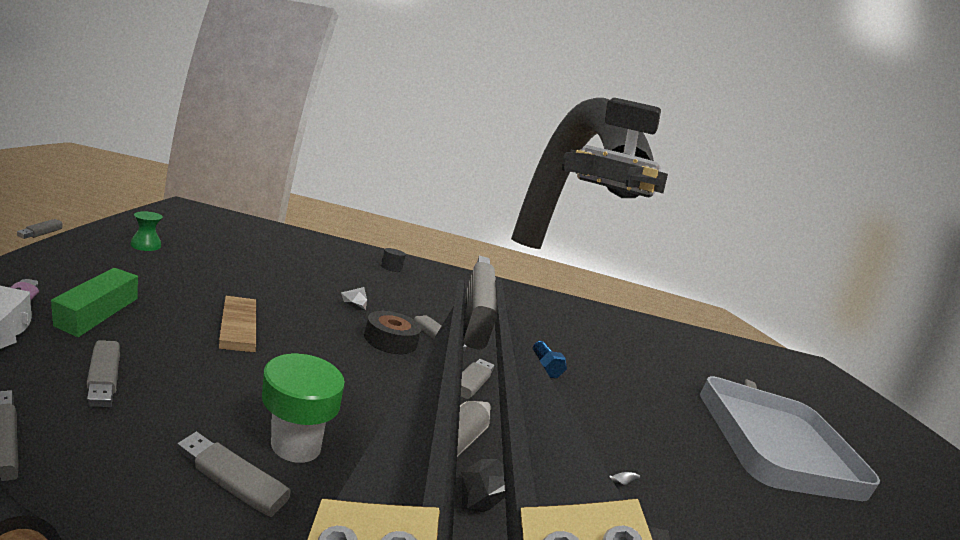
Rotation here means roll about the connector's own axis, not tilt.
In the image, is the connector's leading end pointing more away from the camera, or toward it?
away

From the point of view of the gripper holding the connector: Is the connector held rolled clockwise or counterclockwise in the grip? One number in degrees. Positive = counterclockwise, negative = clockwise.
-17

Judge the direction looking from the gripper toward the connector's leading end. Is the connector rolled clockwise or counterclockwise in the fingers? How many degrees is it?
clockwise, 17°

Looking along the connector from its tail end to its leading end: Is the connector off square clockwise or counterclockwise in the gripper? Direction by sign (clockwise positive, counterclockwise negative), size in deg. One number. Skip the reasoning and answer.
17

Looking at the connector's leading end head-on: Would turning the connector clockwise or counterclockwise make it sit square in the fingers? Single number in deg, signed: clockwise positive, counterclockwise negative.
17
